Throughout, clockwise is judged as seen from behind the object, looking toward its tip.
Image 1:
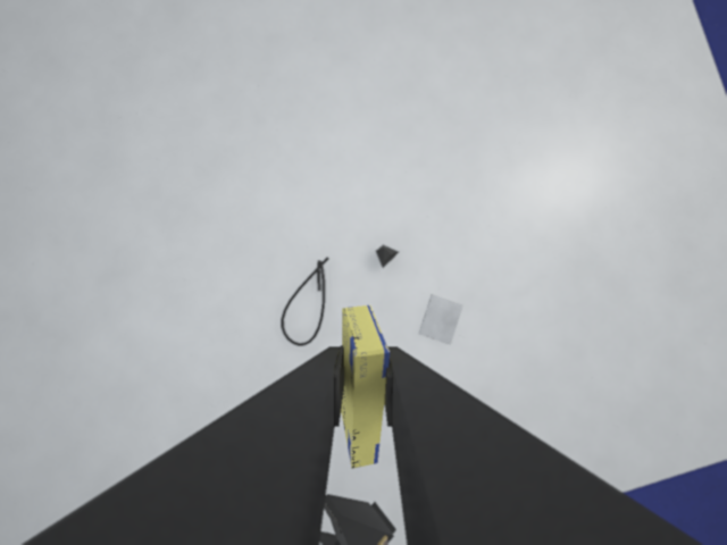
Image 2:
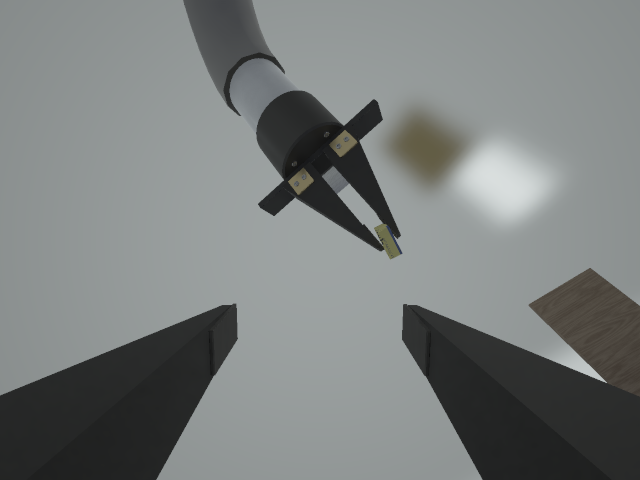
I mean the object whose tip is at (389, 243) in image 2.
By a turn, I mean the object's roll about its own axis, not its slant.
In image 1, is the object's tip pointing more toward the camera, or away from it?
away
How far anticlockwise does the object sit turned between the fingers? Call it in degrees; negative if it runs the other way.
12.7
